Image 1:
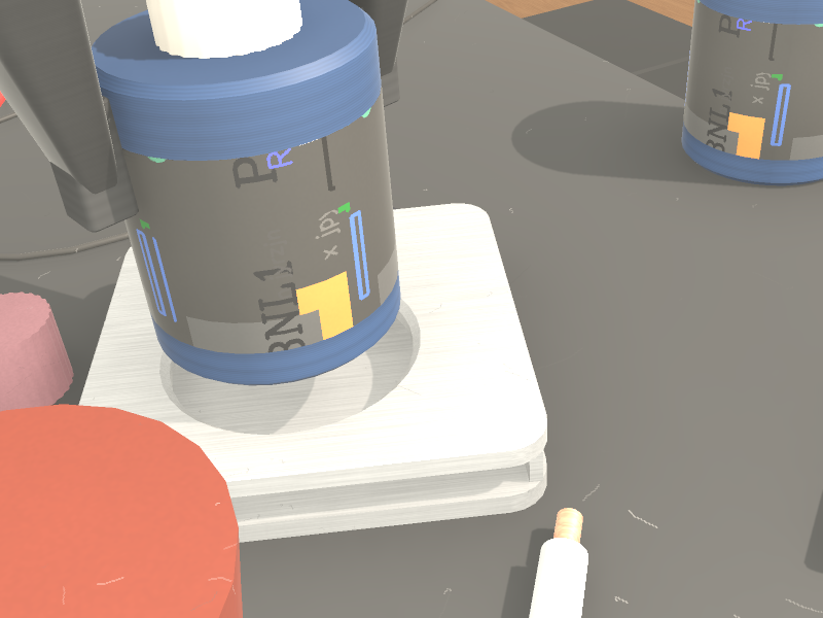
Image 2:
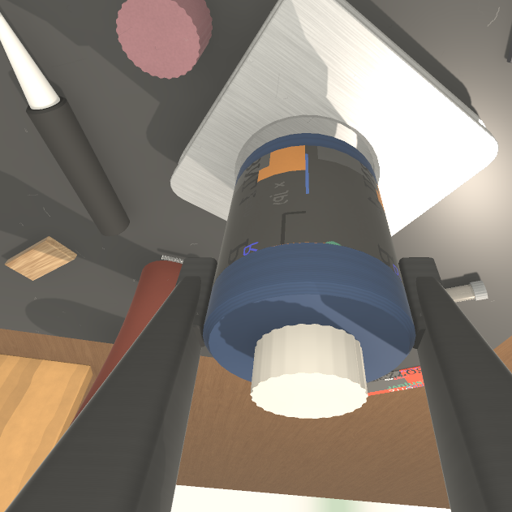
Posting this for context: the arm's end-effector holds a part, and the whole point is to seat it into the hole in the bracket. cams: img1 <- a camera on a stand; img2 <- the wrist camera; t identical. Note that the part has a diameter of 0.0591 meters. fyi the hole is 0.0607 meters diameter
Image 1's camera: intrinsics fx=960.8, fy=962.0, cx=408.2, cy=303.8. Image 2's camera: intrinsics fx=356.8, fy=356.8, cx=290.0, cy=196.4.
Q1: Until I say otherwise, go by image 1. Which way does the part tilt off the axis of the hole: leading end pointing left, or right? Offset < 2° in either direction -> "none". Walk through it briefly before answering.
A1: Leading end at (280, 312)
50 mm back along its center line: (245, 122)
If it were straight, that would be at (244, 122)
The difference has a component of 1.0 px right
At about 4.73 px/mm, that's 1.0 / 4.73 = 0.2 mm
Its tail end leans asin(0.2 / 50) = 0° that way
Final answer: none

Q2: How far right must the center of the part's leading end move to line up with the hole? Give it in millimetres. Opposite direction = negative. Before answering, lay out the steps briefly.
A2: Leading end at (280, 312), hole at (290, 344)
Gap along the axis ≈ 9.4 mm
Pushed straight in, it lands at (286, 343)
Its miss has a component of 4.4 px left
Scale that way ≈ 4.06 px/mm
Offset = 4.4 / 4.06 = 1.1 mm
Final answer: +1.1

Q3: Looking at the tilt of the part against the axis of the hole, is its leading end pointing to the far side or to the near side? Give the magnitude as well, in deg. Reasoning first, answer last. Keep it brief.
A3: If it were straight, the part would be seen about 55° from end-on
It's seen about 56° from end-on
Its tail end leans 56 - 55 = 1° to the far side, so its leading end points to the near side
Final answer: near side, 1°

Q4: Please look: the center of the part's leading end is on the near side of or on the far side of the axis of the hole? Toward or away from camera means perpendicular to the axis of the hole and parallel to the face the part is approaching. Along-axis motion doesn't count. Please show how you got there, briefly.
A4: Image 1: leading end at (280, 312), hole at (290, 344)
Image 2: leading end at (305, 191), hole at (306, 180)
Let g be the gap along the axis, d the offset away from image 1's camera, and s the offset to the right in image 1
s ≈ -1.1 mm
In image 1 it looks 8.2 mm out along the axis: 0.8 g + 0.59 d = 8.2
In image 2 it looks 4.6 mm out along the axis: 0.62 g - 0.68 d + 0.4 s = 4.6
Solving: g = 9.4 mm, d = 1.2 mm
Final answer: far side
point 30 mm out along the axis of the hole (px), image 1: (271, 241)
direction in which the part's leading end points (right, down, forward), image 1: [0.07, 0.82, 0.57]
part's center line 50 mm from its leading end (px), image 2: (307, 290)
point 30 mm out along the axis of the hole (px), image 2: (307, 228)
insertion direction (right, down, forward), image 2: [0.03, -0.65, 0.76]
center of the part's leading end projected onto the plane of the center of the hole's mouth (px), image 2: (305, 177)
